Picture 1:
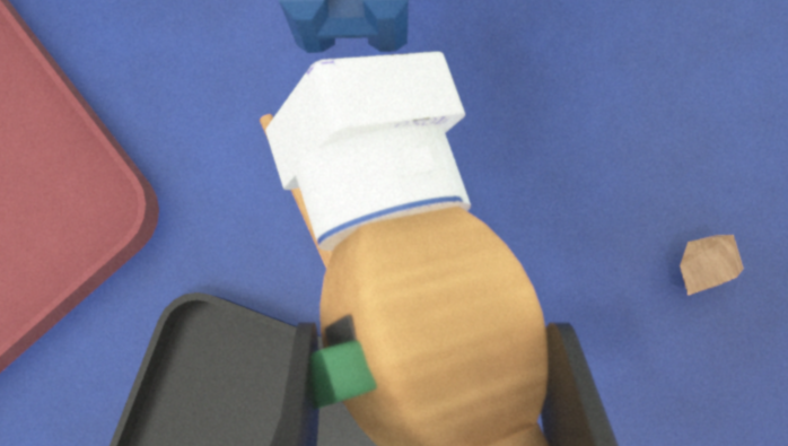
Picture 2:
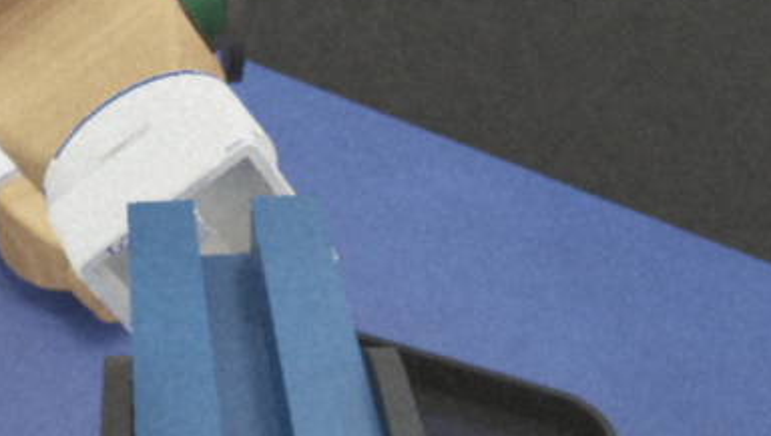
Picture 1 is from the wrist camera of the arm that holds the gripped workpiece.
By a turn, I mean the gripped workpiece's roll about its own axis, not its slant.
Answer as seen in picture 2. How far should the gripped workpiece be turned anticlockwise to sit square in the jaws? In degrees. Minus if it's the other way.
-28
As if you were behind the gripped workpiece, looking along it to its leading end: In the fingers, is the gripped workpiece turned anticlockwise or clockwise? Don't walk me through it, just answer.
clockwise
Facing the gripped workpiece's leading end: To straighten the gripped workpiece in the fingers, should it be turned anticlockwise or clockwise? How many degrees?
28 deg clockwise
